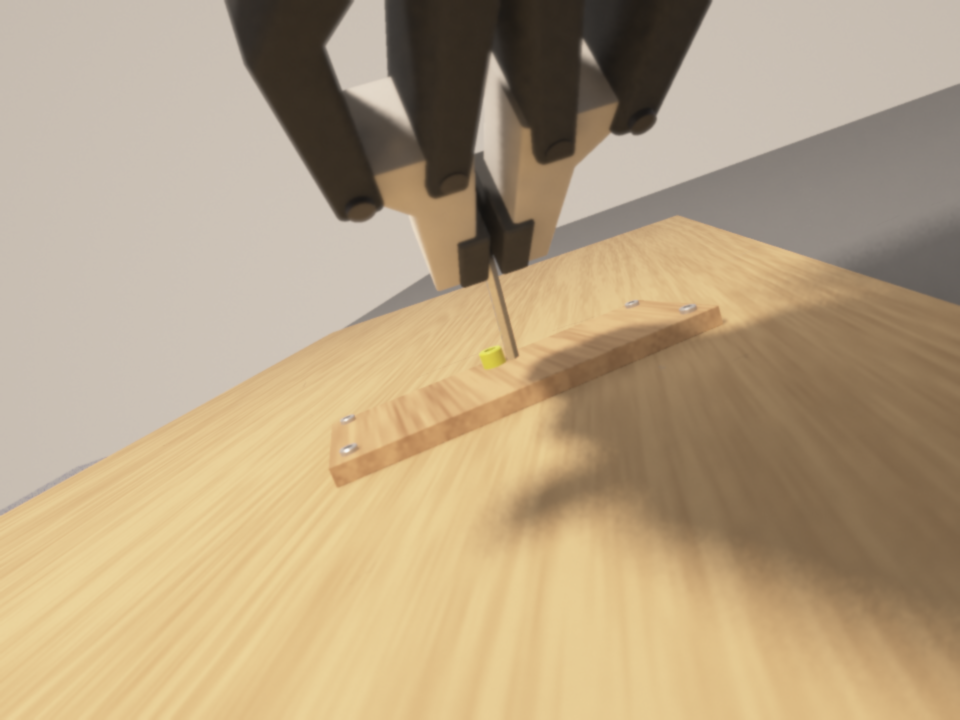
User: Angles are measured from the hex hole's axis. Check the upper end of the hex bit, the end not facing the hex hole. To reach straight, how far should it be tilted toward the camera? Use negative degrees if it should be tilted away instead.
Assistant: -12.3°
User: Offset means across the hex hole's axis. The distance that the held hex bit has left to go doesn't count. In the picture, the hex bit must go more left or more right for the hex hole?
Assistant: More left
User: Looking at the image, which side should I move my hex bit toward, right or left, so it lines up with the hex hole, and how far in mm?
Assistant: Left, 5 mm
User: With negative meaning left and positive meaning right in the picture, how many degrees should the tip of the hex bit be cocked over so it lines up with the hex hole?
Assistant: 3.9°
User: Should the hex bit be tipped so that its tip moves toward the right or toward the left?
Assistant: Its tip should move toward the right.
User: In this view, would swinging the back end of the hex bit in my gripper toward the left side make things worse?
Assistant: No
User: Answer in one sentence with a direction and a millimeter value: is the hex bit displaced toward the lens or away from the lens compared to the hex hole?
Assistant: It is displaced 33 mm toward the lens.
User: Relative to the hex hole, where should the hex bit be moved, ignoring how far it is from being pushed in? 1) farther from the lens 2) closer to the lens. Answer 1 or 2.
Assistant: 1
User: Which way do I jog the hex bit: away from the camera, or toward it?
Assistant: away
